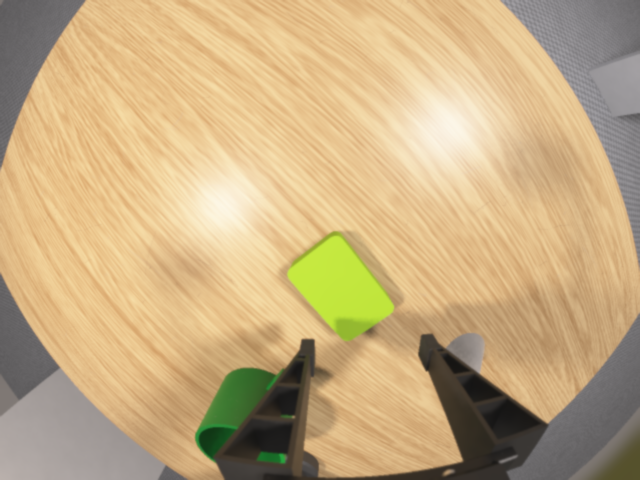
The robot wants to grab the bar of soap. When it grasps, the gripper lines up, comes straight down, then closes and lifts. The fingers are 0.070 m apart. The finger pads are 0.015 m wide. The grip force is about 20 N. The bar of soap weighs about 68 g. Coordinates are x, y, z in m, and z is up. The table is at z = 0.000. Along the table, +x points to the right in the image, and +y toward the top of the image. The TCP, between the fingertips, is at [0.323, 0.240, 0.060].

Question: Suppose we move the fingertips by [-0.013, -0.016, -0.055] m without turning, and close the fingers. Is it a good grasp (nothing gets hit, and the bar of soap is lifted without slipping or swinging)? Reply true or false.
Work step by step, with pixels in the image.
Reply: Open fingertips: [304, 329] and [385, 327]
Their height above the table: 0.005 m
Way in: clear.
The fingers overlap it by 0.017 m from their tips.
They meet a corner or a slope.
That's too steep for friction to hold.
Answer: false

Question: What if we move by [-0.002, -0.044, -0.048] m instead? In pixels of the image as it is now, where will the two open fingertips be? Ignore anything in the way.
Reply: [316, 360] and [394, 357]

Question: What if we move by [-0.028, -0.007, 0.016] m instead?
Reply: [270, 370] and [382, 370]
